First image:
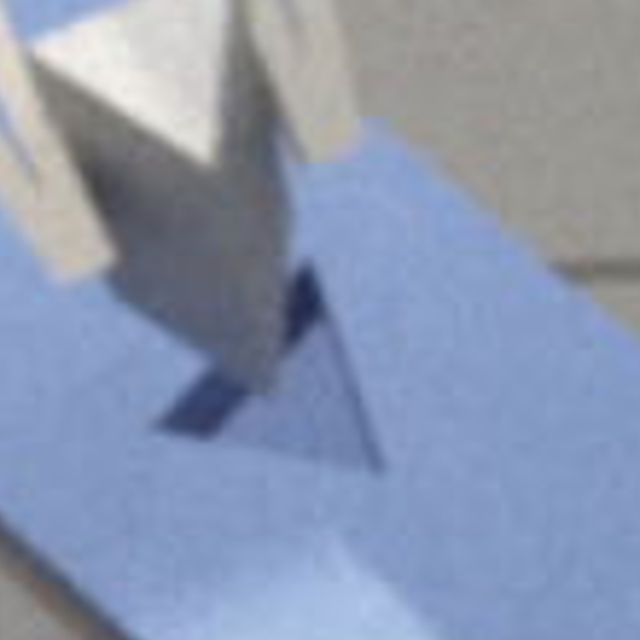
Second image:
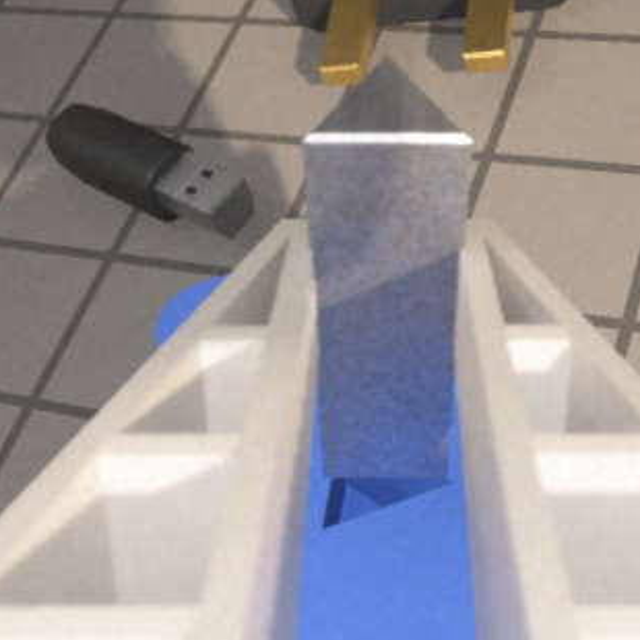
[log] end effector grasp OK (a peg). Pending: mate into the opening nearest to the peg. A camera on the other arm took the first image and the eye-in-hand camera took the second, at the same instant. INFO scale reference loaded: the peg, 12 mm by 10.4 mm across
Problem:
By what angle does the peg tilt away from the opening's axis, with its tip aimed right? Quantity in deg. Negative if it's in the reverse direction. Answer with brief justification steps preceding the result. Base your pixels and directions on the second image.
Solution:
Tip at [385, 450]
30 mm back along its center line: [386, 231]
If it were straight, that would be at [385, 230]
The difference has a component of 1.2 px right
At about 12.48 px/mm, that's 1.2 / 12.48 = 0.1 mm
Its tail end leans asin(0.1 / 30) = 0° that way
=> 0

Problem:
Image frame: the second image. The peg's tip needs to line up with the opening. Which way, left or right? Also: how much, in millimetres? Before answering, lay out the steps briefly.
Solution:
Tip at [385, 450], opening at [372, 474]
Gap along the axis ≈ 8.9 mm
Pushed straight in, it lands at [385, 500]
Its miss has a component of 12.4 px right
Scale that way ≈ 9.53 px/mm
Offset = 12.4 / 9.53 = 1.3 mm
=> 1.3 mm left

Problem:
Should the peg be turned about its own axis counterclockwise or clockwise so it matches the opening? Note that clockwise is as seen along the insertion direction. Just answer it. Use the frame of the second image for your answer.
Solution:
counterclockwise

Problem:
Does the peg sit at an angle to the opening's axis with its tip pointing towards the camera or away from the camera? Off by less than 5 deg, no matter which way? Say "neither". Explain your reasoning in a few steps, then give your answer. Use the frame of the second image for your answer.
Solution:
If it were straight, the peg would be seen about 36° from end-on
It's seen about 36° from end-on
Its tail end leans 36 - 36 = 0°
=> neither

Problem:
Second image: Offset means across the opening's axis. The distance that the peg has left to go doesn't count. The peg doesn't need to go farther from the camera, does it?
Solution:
Yes, it does.

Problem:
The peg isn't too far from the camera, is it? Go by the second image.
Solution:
No, it isn't.
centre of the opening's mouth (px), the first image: [281, 386]
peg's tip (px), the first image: [227, 305]
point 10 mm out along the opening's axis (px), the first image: [270, 339]
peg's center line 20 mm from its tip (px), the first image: [196, 199]
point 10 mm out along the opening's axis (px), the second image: [372, 416]
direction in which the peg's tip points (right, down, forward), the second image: [-0.01, 0.67, 0.74]
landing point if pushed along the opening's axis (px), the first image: [239, 348]

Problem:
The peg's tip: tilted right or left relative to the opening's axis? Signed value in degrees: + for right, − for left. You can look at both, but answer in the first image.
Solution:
0

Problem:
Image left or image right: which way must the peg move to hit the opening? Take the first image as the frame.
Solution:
Image right

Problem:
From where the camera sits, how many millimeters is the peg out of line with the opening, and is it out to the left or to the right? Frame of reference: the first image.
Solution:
1.9 mm, to the left
